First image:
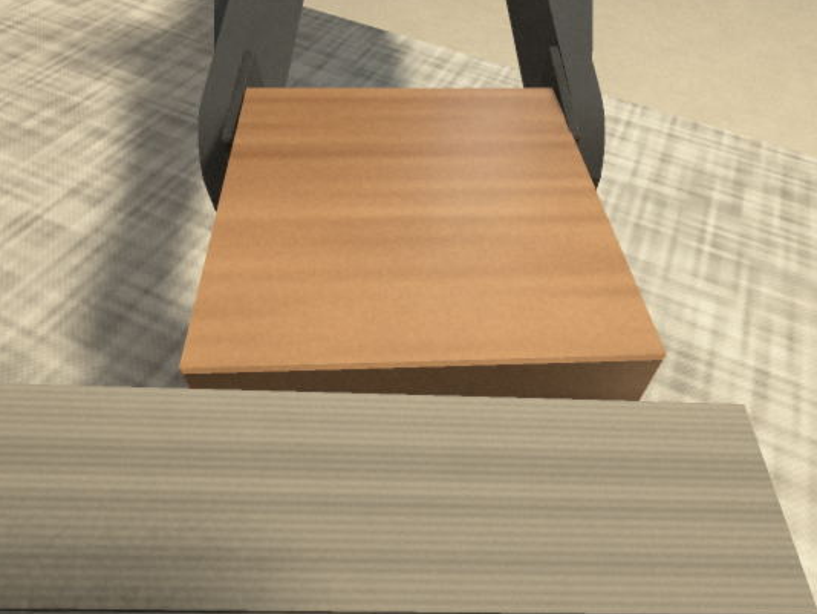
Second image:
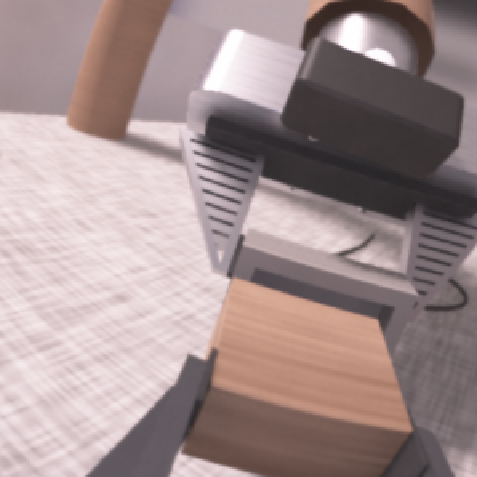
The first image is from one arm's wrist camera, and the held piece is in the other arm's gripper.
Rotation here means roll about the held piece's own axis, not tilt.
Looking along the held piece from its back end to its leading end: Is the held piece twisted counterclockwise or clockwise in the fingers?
Counterclockwise
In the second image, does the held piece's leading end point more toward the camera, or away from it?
Away
